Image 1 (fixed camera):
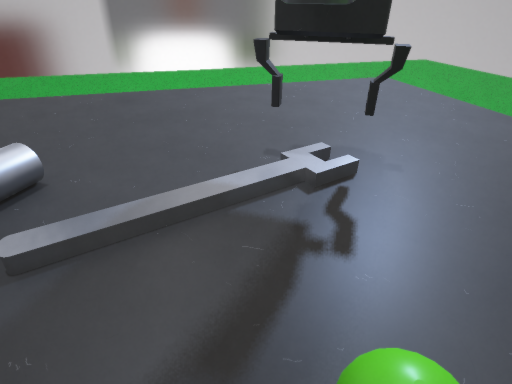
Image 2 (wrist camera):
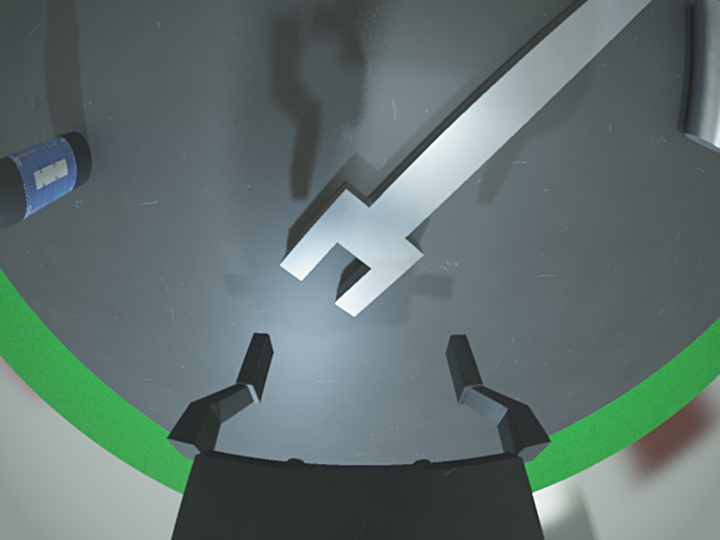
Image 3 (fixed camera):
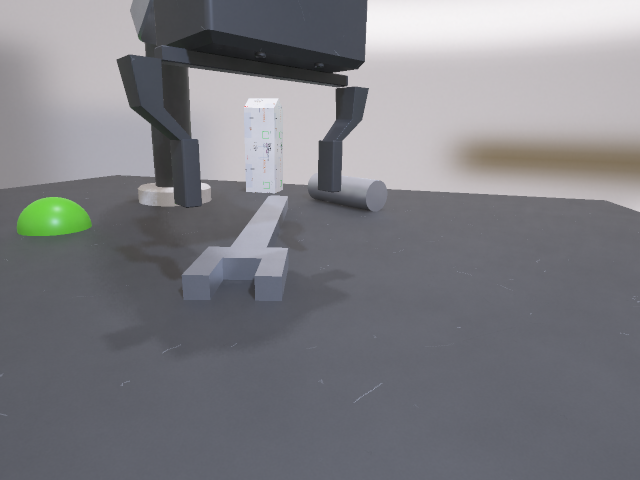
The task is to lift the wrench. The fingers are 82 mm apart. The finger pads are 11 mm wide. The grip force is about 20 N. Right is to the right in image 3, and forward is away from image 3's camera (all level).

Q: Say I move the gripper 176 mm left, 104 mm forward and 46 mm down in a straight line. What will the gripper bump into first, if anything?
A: Nothing
